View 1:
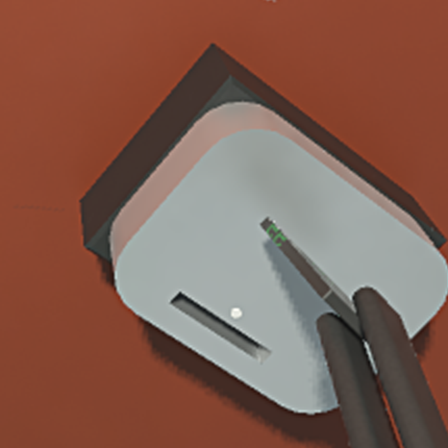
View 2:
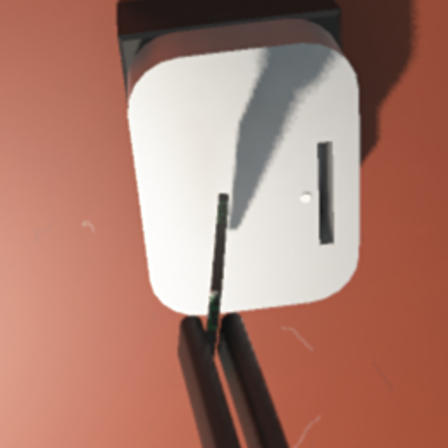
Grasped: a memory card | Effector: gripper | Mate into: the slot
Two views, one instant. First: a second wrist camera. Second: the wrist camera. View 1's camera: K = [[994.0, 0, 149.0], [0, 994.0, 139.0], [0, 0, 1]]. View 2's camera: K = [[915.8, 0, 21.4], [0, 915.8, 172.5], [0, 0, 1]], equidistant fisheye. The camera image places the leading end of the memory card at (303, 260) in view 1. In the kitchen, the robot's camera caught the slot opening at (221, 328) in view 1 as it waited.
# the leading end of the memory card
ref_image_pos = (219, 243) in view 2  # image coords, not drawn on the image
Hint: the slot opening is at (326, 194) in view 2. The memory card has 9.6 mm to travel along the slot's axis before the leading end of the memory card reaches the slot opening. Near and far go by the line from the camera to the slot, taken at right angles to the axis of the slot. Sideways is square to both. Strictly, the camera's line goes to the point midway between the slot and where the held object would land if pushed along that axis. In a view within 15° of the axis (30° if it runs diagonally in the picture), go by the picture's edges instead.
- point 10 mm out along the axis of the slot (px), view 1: (230, 357)
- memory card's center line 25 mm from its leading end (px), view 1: (356, 320)
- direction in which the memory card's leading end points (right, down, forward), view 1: [-0.20, -0.28, 0.94]
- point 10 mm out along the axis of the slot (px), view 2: (335, 219)
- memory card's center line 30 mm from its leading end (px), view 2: (211, 337)
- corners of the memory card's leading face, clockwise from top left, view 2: (218, 192), (229, 193), (219, 291), (209, 290)
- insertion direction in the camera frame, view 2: [0.08, -0.48, 0.87]
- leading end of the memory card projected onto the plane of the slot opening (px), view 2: (214, 218)
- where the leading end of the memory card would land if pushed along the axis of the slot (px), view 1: (291, 236)
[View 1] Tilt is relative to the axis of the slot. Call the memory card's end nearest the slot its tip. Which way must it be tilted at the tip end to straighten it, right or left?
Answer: right
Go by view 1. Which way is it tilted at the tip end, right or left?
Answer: left
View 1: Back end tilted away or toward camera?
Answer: toward
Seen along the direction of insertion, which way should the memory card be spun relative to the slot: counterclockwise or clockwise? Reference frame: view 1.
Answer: It should be spun counterclockwise.
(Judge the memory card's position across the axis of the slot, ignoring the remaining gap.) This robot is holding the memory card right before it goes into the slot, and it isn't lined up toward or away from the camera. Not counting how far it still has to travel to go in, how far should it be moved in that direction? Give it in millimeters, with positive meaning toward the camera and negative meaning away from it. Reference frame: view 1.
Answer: -14 mm
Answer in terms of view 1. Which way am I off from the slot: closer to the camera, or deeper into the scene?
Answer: Closer to the camera.
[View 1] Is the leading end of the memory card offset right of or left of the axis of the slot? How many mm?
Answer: right, 20 mm
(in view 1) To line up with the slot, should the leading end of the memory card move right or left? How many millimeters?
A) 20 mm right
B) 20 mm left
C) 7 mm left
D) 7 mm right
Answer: B
